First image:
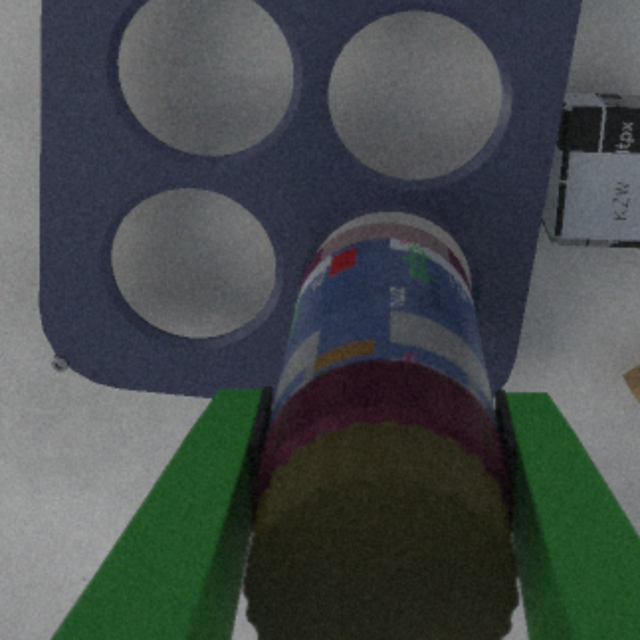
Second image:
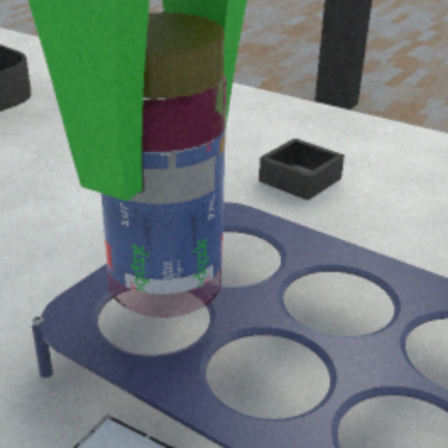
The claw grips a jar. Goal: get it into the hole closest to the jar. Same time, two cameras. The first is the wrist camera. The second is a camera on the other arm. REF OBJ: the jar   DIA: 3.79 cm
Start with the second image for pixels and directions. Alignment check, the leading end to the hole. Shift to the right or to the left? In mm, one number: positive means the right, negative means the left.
-4.2
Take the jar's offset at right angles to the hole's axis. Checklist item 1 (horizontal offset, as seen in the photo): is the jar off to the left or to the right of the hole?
Right
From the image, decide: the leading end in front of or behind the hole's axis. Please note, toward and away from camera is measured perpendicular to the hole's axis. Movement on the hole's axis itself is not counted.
in front
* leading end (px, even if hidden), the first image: [385, 298]
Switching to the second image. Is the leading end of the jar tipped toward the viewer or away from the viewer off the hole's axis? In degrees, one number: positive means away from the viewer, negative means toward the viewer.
0
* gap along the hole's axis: 13.3 mm
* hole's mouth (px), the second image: [153, 314]
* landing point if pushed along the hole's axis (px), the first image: [385, 272]
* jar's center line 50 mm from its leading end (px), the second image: [161, 150]
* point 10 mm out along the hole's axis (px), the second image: [152, 291]
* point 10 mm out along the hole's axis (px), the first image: [389, 309]
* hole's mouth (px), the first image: [389, 290]
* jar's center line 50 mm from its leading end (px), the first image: [383, 432]
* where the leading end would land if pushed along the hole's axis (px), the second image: [166, 316]
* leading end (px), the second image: [165, 286]
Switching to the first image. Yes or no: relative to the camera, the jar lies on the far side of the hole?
No
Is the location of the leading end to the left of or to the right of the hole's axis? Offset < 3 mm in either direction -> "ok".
ok
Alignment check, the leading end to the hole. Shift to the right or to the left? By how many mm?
right, 1.0 mm
